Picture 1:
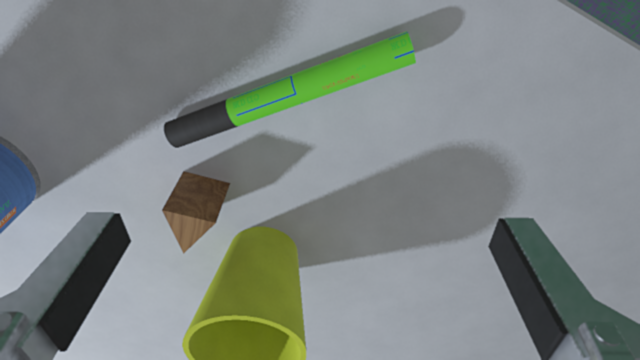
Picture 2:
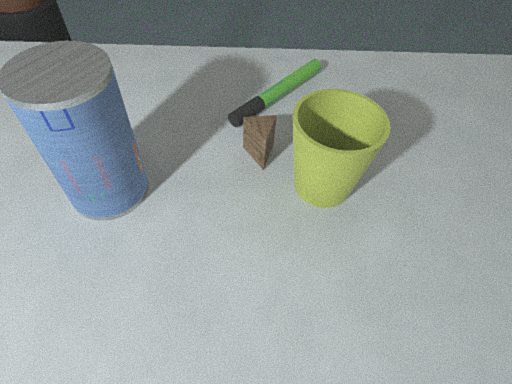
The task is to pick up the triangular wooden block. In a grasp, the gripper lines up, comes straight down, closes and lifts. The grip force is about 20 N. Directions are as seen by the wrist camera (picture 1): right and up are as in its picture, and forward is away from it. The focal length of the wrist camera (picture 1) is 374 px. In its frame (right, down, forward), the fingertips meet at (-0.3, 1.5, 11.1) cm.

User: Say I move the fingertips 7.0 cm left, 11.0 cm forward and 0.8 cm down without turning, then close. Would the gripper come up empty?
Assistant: No

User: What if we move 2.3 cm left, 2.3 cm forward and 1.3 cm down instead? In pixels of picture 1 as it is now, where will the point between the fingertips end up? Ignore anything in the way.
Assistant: (247, 256)

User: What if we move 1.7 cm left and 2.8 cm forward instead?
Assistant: (264, 219)

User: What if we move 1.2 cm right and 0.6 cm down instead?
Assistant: (347, 249)

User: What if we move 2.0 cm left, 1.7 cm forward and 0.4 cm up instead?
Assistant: (250, 211)
